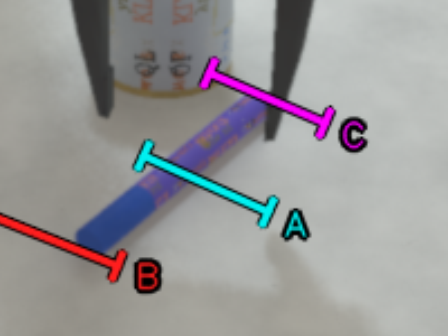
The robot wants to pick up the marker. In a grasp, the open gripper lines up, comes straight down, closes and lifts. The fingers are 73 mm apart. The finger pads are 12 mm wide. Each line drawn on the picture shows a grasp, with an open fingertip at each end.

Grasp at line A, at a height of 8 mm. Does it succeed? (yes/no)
yes
